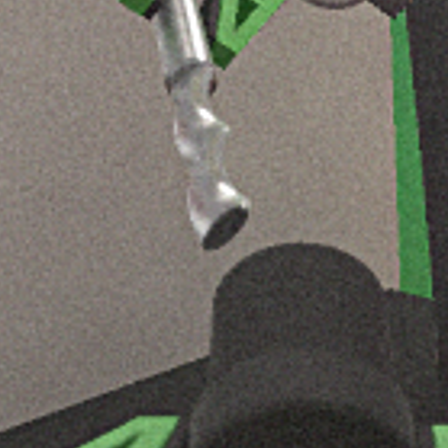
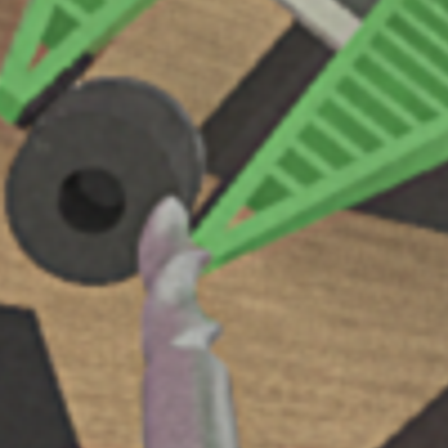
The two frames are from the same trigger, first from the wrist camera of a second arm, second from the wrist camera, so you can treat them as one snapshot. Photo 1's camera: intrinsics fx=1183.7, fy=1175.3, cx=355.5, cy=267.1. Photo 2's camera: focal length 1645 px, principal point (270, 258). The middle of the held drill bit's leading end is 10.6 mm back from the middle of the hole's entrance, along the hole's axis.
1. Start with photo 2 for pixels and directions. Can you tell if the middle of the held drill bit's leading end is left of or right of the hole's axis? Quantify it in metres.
right, 0.0112 m

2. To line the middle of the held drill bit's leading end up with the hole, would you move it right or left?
left

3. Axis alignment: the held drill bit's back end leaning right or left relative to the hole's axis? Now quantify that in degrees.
right, 6°

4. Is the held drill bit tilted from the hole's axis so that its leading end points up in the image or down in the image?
up

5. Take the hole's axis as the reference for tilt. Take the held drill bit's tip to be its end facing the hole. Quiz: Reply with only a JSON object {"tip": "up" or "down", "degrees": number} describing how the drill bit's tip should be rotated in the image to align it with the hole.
{"tip": "down", "degrees": 8}

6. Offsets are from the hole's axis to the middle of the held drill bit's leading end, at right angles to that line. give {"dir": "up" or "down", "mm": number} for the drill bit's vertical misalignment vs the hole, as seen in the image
{"dir": "down", "mm": 1.6}

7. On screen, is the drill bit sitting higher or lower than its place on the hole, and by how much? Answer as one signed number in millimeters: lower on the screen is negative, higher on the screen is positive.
-1.6 mm
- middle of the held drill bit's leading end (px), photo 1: (225, 228)
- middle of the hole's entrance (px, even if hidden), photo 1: (299, 309)
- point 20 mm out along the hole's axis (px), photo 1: (297, 221)
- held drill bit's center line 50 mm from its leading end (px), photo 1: (188, 69)
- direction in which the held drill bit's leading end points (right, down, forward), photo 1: [0.21, 0.56, -0.80]
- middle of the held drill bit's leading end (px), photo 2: (173, 230)
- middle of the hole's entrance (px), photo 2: (91, 201)
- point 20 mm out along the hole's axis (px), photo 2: (70, 233)
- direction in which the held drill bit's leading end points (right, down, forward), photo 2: [-0.08, -0.35, 0.93]
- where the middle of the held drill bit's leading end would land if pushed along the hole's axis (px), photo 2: (179, 213)
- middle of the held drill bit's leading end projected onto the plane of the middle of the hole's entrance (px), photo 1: (222, 277)

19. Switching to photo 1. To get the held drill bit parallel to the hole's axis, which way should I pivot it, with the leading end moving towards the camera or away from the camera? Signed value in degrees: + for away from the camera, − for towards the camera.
+3

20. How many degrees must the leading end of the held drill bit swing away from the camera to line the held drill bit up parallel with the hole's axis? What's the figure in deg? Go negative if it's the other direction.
+3
